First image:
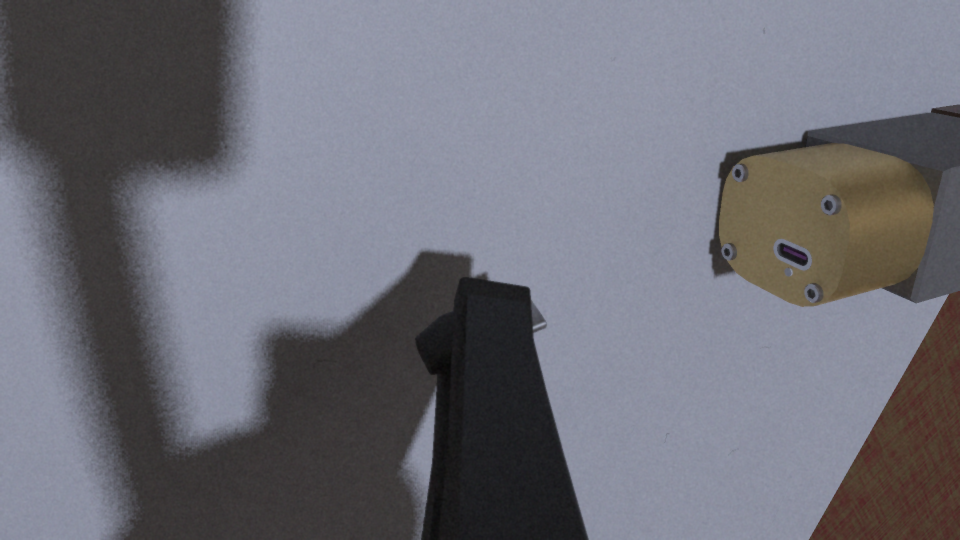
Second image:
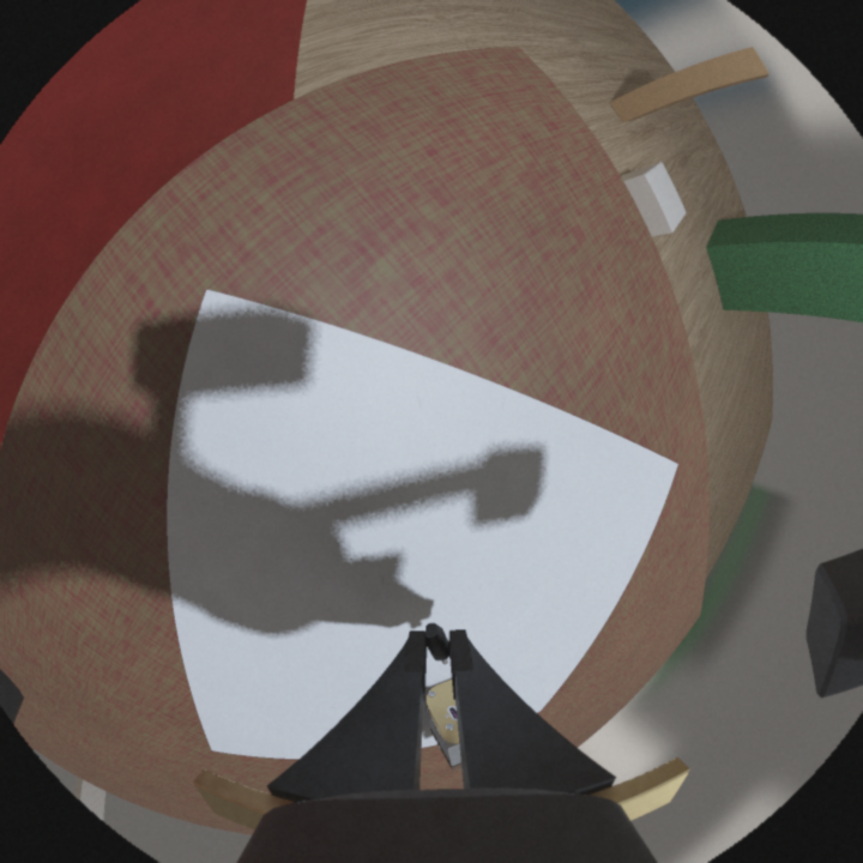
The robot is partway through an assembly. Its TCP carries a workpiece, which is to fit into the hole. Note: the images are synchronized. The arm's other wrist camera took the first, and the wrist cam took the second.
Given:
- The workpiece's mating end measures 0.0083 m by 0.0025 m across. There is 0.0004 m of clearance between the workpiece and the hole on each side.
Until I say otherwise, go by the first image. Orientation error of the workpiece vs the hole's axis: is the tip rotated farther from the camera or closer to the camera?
Closer
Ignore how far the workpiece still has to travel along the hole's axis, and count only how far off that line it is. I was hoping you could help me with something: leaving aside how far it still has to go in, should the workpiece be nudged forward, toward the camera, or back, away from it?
forward
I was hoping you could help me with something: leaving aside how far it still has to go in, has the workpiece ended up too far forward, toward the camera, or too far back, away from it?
back
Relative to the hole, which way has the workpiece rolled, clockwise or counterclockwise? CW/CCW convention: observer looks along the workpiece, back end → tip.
Clockwise
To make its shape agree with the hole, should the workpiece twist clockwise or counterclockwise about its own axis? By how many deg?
22° counterclockwise
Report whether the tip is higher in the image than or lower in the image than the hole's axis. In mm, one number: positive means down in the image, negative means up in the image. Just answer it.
-0.5
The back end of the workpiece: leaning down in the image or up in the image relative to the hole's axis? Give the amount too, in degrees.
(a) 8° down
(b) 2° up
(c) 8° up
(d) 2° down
a
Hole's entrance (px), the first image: [792, 254]
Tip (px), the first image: [537, 311]
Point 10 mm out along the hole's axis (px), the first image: [758, 262]
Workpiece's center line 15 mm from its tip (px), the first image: [467, 338]
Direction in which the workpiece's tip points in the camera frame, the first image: [0.90, -0.33, 0.28]
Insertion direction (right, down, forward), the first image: [0.91, -0.18, 0.37]
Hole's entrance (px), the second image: [454, 713]
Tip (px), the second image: [445, 657]
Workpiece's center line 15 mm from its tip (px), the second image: [436, 641]
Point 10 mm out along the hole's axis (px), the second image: [453, 706]
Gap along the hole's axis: 66.0 mm
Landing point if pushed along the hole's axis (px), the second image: [453, 711]
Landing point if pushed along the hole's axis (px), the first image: [789, 252]
